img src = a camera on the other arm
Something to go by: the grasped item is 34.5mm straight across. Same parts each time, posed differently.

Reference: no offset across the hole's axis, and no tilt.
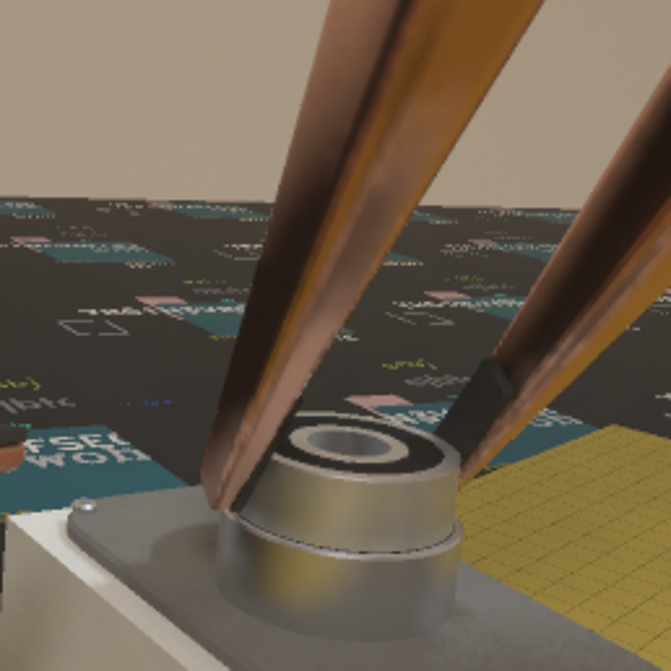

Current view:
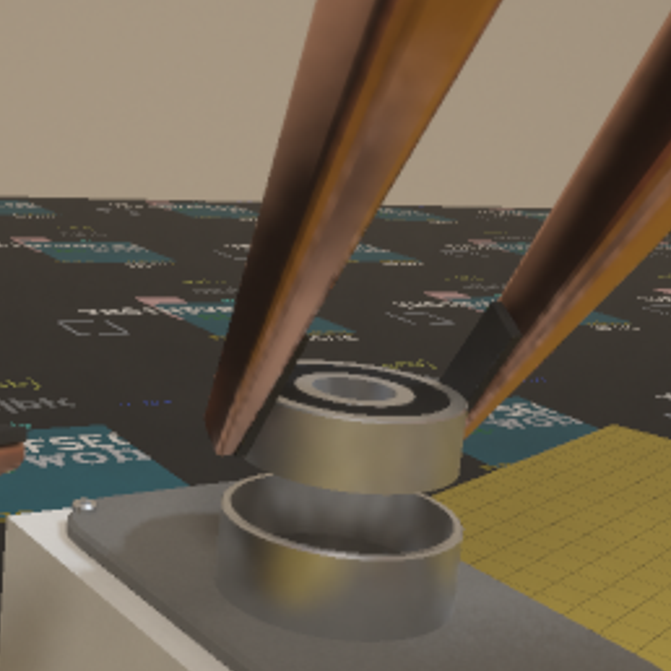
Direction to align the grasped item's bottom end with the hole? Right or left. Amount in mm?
0 mm
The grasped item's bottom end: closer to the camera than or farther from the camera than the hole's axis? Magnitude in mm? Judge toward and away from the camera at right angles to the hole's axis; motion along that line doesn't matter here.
0 mm
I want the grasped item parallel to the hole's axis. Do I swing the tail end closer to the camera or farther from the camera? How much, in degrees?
Farther, 0.2°
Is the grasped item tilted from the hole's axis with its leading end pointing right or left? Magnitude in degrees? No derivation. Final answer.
Left, 0.2°
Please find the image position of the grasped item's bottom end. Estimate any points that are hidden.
[346, 455]
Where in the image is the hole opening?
[341, 510]
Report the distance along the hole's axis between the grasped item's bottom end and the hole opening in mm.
9 mm

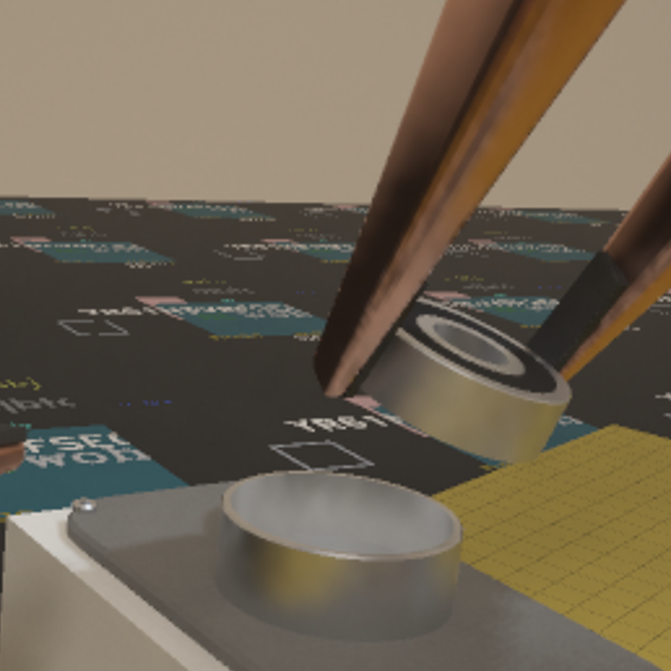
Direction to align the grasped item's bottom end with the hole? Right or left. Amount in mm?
Left, 13 mm
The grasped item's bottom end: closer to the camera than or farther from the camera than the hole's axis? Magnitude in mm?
Farther, 10 mm
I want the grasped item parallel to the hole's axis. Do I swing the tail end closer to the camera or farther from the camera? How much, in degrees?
Farther, 4.5°
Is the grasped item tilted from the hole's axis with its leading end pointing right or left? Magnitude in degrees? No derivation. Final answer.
Left, 18.9°
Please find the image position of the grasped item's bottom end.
[440, 402]
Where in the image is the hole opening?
[341, 510]
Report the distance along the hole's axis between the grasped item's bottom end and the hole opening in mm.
17 mm

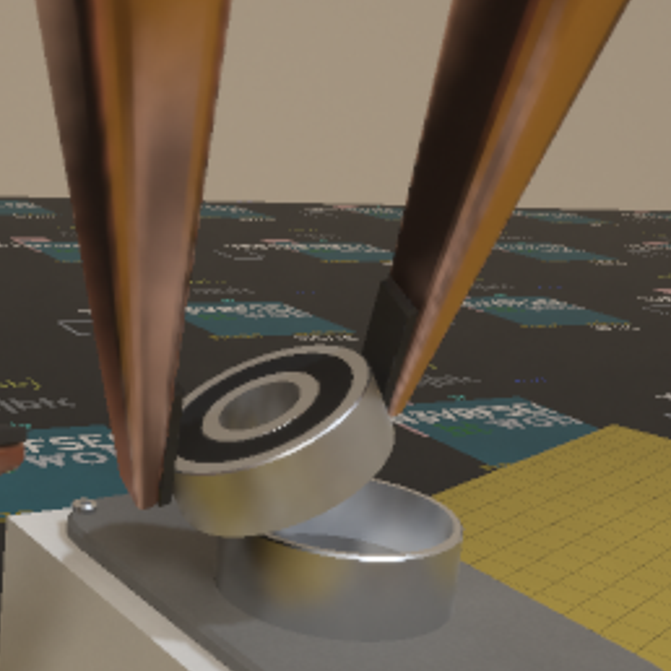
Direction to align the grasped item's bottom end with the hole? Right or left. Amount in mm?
Right, 9 mm
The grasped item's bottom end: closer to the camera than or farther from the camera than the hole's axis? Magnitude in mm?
Closer, 7 mm
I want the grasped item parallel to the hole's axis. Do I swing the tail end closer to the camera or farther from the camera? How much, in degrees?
Farther, 14.4°
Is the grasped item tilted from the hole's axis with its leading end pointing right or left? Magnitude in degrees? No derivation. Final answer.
Right, 25.3°
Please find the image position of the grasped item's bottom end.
[285, 465]
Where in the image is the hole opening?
[341, 510]
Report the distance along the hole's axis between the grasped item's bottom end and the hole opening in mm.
8 mm

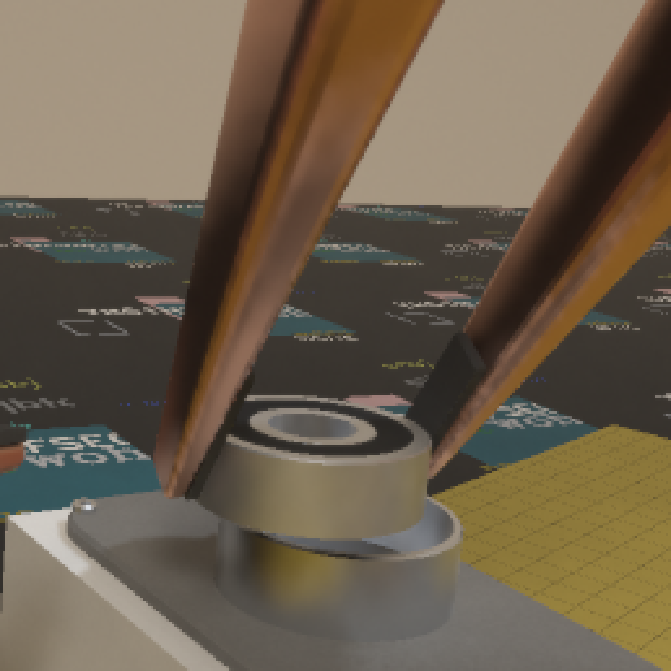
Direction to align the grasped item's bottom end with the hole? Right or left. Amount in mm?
Right, 6 mm
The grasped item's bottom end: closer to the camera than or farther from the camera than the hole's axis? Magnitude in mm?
Closer, 12 mm
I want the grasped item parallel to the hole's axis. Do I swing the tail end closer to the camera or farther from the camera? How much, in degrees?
Closer, 0.4°
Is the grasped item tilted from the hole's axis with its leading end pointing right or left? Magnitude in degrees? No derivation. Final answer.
Right, 0.8°
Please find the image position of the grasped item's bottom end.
[306, 496]
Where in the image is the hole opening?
[341, 510]
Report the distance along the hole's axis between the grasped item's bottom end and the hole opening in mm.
6 mm

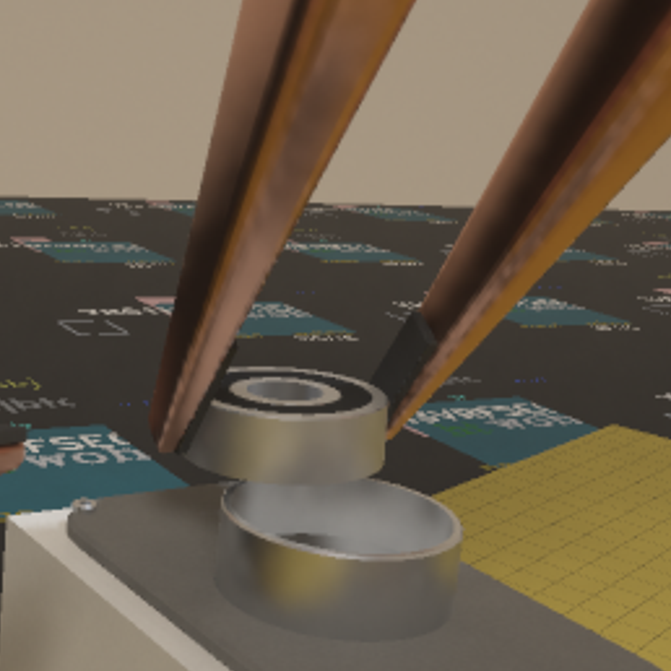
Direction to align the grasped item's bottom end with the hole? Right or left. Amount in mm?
Right, 11 mm
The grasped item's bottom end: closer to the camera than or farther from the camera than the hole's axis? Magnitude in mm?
Farther, 17 mm
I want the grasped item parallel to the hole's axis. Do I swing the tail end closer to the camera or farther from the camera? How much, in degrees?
Closer, 0.4°
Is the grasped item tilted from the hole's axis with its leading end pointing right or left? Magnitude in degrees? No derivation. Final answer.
Right, 2.3°
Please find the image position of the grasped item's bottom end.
[281, 452]
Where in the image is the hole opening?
[341, 510]
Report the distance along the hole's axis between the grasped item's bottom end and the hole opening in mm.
3 mm

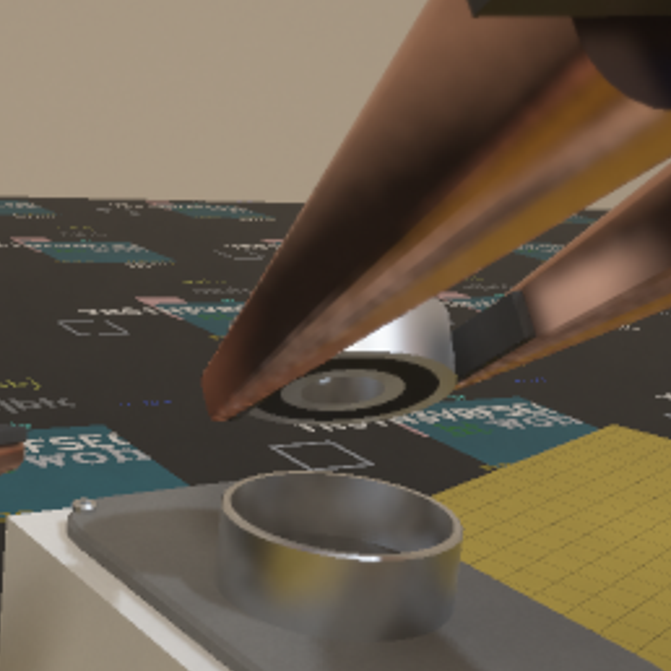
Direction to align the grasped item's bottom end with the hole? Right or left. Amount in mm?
Right, 2 mm
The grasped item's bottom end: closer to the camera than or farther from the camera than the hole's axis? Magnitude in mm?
Closer, 1 mm
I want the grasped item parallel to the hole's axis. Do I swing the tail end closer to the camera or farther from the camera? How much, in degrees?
Closer, 33.5°
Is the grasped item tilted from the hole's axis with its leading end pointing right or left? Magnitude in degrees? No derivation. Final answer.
Right, 10.6°
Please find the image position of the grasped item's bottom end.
[342, 391]
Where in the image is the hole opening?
[341, 510]
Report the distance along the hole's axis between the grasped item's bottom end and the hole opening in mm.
19 mm

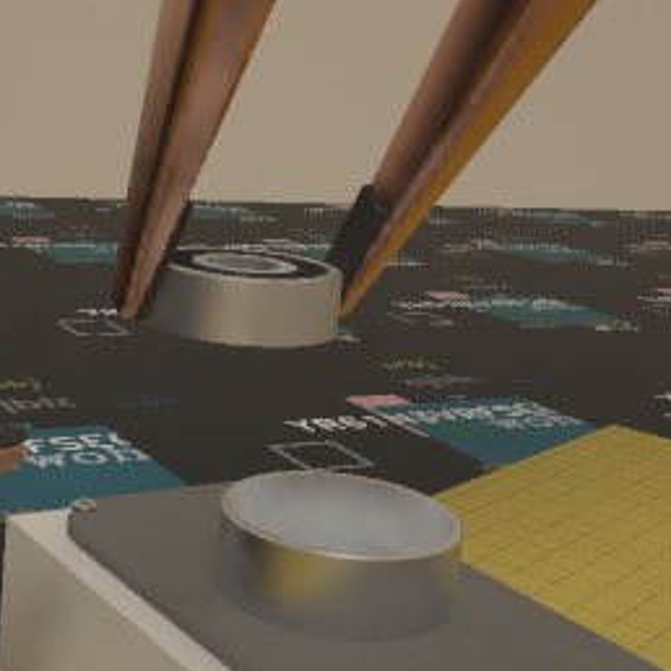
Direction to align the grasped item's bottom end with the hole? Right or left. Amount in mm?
Right, 20 mm
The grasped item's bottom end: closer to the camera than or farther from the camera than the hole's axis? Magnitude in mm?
Farther, 28 mm
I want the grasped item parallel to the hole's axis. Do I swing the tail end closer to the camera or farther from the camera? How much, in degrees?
0.0°
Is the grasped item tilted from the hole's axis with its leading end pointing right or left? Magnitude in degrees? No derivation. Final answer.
0.0°
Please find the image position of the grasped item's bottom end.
[238, 323]
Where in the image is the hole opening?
[341, 510]
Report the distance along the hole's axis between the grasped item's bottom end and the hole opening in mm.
22 mm
